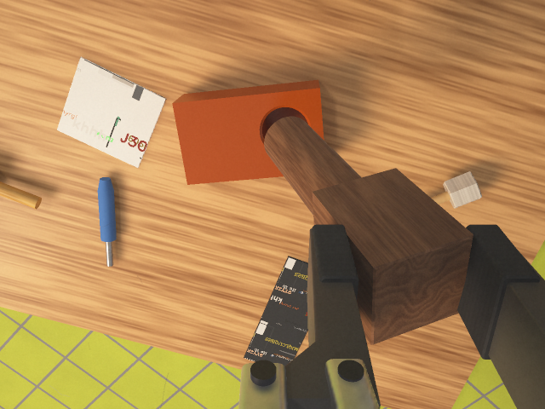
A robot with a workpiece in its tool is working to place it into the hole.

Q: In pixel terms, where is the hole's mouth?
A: [285, 131]
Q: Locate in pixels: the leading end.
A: [285, 137]
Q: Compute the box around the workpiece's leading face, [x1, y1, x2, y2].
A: [267, 119, 304, 155]
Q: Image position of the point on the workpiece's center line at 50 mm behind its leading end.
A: [338, 198]
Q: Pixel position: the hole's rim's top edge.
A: [285, 107]
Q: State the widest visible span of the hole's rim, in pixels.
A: 47 px
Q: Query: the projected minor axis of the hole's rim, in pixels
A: 46 px
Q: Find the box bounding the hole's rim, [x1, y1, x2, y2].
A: [262, 107, 308, 153]
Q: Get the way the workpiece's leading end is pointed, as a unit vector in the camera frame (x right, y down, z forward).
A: [-0.33, -0.51, 0.79]
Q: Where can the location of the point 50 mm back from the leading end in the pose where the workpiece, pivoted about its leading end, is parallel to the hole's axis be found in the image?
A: [281, 178]
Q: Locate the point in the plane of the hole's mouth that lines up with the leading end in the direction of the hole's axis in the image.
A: [287, 120]
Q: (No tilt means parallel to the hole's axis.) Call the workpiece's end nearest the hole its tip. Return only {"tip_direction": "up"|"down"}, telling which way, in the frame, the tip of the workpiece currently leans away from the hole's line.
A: {"tip_direction": "up"}
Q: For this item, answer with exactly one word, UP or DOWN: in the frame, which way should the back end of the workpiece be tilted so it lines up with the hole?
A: UP
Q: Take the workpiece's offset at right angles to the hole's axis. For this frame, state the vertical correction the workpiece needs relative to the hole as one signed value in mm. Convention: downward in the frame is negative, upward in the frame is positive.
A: -5.0 mm
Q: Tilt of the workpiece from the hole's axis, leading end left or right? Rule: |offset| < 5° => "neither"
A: left
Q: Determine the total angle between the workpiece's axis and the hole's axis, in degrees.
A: 25°
